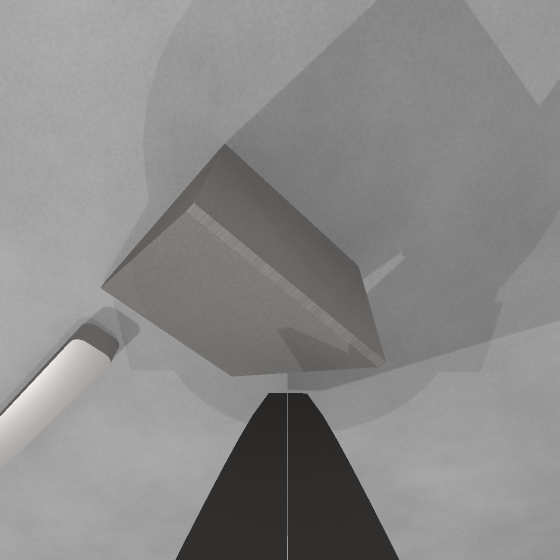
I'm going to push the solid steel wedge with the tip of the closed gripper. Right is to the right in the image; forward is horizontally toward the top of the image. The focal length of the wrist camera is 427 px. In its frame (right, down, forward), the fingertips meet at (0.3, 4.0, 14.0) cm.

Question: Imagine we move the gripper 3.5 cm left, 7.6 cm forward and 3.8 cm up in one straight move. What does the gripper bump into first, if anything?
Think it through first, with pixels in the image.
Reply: Path of the gripper's tip: (287, 400) to (70, 242)
Height above the table: 0.5 cm to 4.3 cm
After 1.9 cm, a finger hits the solid steel wedge at (260, 374).
Answer: The solid steel wedge

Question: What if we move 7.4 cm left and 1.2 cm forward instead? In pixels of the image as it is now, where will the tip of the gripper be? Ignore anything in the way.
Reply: (52, 369)

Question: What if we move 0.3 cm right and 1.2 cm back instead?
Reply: (296, 426)

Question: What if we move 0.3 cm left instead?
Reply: (280, 400)

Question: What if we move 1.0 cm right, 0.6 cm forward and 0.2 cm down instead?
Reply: (318, 383)

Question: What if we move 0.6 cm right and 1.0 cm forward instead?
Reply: (308, 377)
